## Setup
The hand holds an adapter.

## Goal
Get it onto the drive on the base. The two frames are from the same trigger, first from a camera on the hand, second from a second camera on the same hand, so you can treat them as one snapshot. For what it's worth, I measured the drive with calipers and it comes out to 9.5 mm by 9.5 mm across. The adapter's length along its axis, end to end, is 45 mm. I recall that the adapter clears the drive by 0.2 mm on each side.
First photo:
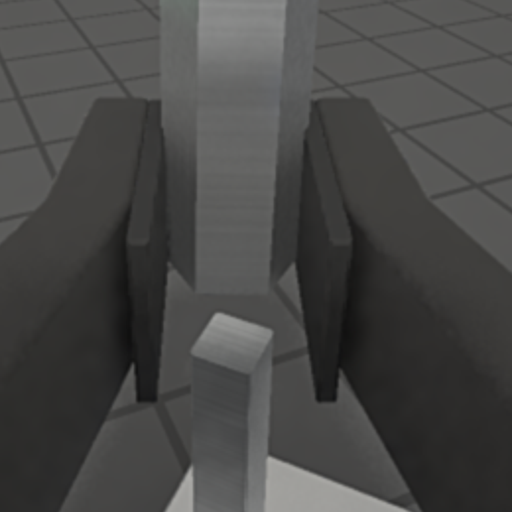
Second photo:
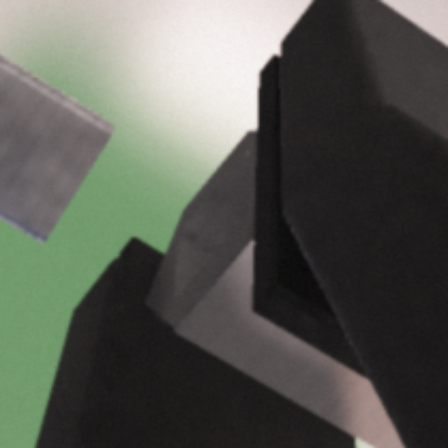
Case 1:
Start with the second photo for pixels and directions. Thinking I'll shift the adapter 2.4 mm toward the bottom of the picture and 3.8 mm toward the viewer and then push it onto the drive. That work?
Not yet. Twist the adapter 25.1 deg clockwise, as seen from its tail end. Then make that move, and slide it straight on.
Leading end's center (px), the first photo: [230, 257]
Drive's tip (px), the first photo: [232, 342]
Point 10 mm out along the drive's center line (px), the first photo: [233, 287]
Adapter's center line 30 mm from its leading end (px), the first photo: [237, 65]
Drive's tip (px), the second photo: [73, 176]
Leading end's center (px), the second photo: [212, 222]
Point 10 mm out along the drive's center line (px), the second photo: [187, 244]
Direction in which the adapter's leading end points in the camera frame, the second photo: [-0.80, -0.53, -0.28]
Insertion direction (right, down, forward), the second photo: [-0.81, -0.52, -0.25]
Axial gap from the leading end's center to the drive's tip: 11.8 mm
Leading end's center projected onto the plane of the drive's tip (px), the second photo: [83, 144]
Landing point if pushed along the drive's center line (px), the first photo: [229, 320]
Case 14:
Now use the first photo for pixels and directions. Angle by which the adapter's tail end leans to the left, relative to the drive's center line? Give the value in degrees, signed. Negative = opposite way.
-1.0
